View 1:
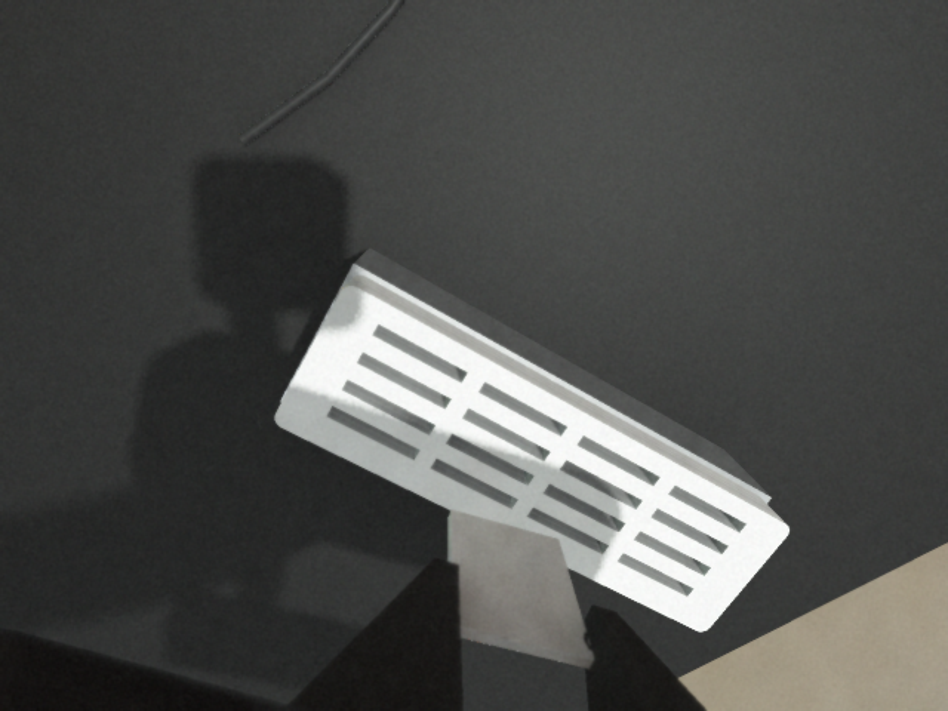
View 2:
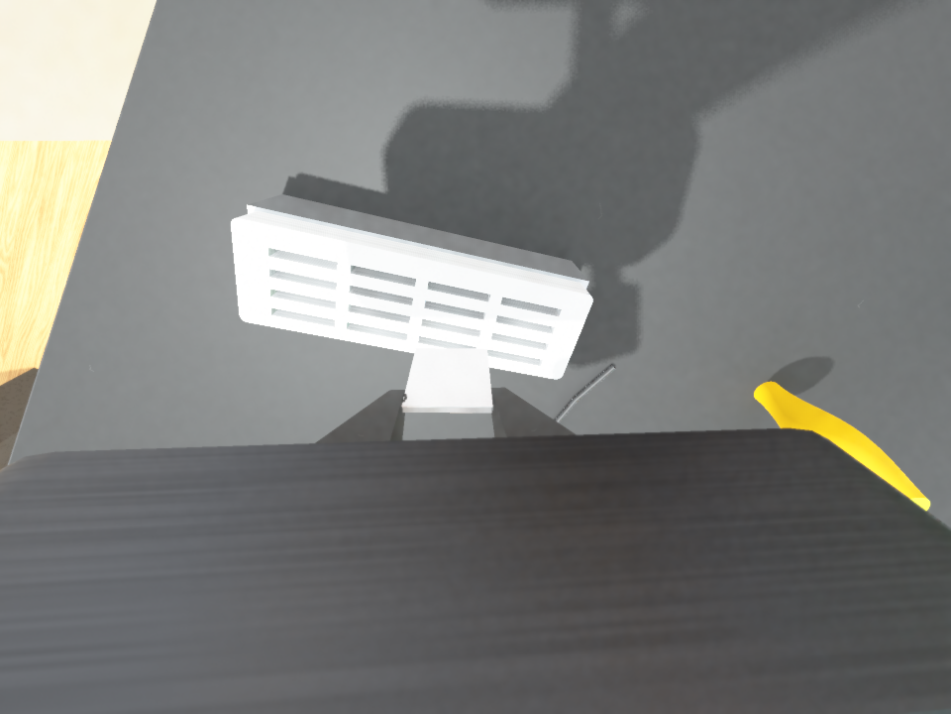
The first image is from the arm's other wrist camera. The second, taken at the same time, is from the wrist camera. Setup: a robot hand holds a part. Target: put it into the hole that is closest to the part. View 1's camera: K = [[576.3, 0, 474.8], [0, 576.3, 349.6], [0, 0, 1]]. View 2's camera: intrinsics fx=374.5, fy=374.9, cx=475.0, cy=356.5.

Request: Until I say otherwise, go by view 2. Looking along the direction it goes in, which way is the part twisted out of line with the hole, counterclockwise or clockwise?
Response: It's twisted 12° counterclockwise out of line.

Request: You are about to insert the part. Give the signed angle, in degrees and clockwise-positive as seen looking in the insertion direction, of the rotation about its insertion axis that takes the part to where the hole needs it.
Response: +12°

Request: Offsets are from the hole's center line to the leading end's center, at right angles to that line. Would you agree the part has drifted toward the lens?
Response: No
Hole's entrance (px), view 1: (490, 460)
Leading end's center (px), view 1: (504, 527)
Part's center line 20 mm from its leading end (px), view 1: (514, 594)
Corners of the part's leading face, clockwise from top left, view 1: (451, 508), (558, 538), (555, 546), (448, 517)
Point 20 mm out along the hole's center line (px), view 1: (496, 501)
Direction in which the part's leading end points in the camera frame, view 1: [-0.04, -0.29, 0.95]
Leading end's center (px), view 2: (451, 350)
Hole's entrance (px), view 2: (455, 310)
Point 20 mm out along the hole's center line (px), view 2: (453, 332)
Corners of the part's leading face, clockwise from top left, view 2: (415, 347), (487, 348), (486, 353), (416, 353)
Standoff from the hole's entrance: 31.8 mm
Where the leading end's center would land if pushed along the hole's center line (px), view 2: (454, 313)
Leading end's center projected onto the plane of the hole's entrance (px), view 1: (493, 456)
